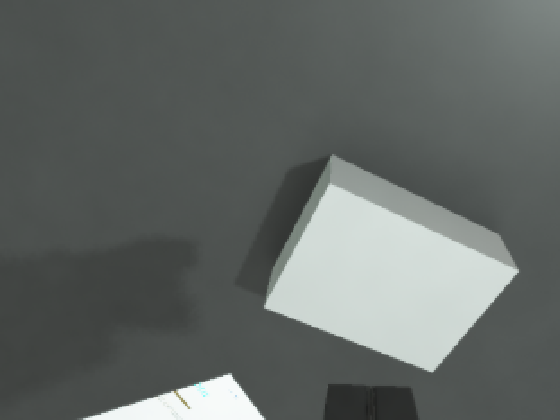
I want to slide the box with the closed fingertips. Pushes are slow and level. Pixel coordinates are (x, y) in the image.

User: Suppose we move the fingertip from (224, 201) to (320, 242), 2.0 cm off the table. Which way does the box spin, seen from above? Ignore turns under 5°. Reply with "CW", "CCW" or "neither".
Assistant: neither
